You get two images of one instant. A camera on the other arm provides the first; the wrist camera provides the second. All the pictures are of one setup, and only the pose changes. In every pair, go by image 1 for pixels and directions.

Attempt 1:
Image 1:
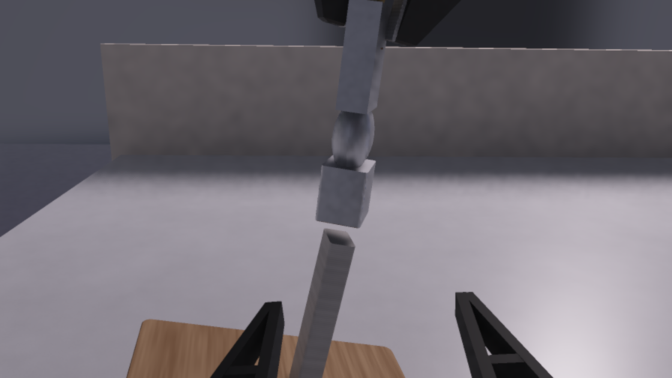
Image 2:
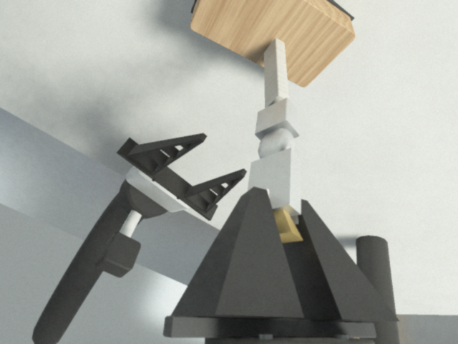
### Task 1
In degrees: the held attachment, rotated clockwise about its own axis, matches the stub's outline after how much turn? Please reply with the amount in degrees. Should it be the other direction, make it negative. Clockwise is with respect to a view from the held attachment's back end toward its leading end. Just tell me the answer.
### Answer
-21
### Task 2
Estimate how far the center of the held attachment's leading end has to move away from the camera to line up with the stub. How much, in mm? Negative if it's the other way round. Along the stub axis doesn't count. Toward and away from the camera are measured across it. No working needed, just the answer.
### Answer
-1.6
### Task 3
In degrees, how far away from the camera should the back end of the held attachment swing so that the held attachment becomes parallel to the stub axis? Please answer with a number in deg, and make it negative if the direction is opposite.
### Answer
1

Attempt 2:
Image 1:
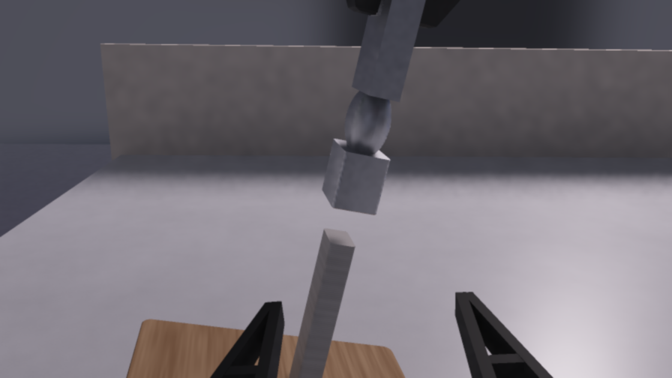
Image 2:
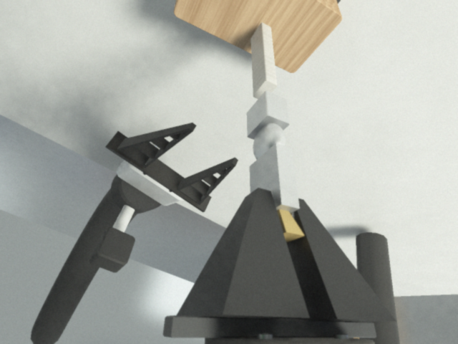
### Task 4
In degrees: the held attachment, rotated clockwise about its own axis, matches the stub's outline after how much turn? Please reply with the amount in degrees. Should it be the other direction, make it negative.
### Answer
0
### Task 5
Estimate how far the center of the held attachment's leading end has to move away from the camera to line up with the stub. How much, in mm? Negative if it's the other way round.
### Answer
0.0
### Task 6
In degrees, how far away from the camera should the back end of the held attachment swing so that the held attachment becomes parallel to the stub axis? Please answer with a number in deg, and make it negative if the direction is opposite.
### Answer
0

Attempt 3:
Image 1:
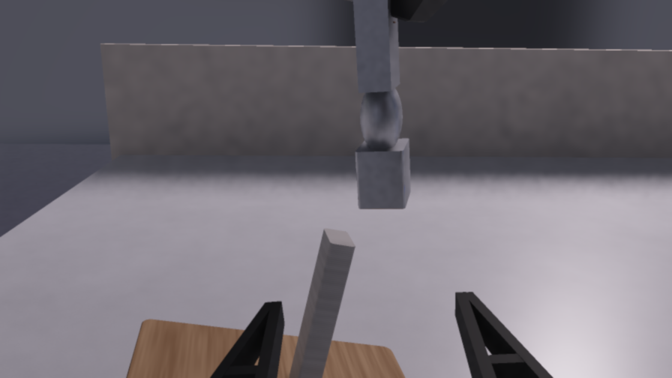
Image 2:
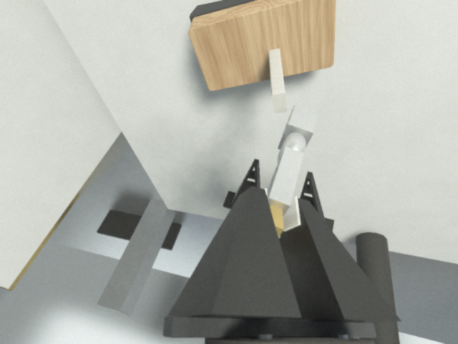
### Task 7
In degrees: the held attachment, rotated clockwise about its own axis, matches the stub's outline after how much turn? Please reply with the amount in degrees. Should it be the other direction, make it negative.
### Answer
-22
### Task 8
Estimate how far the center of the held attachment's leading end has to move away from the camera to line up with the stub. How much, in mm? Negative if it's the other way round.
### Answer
0.0
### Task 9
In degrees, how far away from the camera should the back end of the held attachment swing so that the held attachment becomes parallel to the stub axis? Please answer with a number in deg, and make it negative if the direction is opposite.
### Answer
3

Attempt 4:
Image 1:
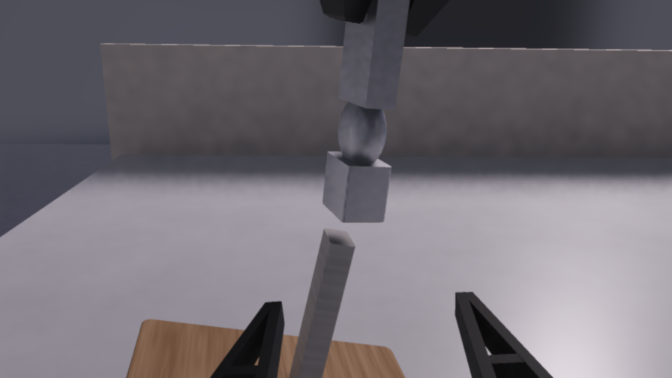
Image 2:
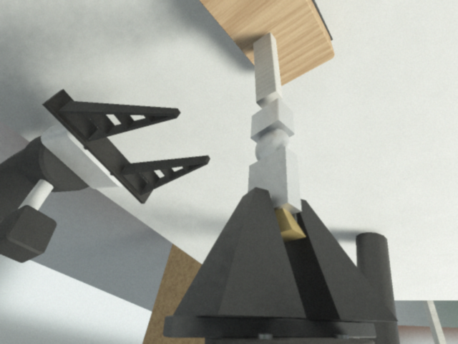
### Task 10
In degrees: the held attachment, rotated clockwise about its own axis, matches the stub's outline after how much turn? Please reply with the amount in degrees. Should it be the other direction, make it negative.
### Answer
9
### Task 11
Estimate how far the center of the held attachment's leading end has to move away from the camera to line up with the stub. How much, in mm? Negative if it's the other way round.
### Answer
-0.5
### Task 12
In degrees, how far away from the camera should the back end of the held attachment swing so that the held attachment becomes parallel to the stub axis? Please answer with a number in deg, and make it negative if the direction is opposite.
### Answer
2

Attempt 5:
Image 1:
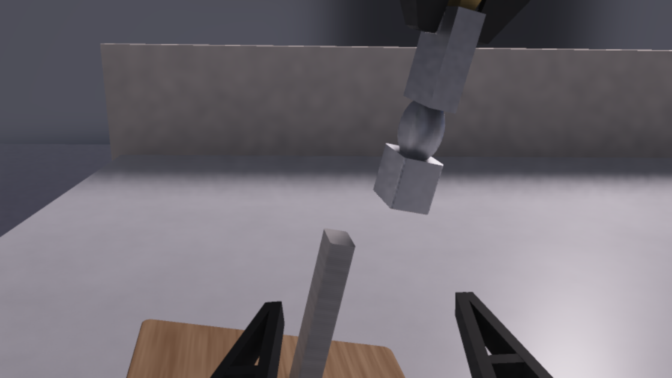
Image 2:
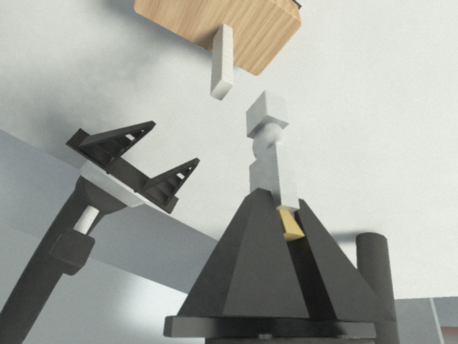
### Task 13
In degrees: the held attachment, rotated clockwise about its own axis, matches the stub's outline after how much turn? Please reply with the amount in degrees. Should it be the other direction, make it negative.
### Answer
4
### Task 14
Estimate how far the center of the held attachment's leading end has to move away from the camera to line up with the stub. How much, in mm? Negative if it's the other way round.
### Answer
-20.1
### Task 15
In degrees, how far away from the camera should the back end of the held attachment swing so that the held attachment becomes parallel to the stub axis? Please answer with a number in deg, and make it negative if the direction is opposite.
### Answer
1

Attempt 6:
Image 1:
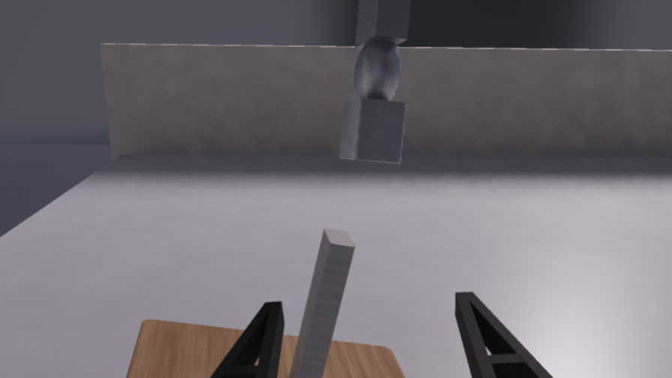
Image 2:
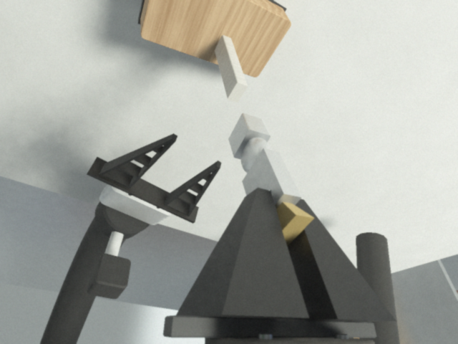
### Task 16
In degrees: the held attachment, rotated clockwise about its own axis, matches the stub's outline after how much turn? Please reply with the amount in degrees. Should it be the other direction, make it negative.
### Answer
0
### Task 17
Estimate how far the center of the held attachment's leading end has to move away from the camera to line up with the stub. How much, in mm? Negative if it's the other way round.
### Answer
4.8
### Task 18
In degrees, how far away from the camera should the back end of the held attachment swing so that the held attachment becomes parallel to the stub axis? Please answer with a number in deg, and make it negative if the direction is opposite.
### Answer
-9
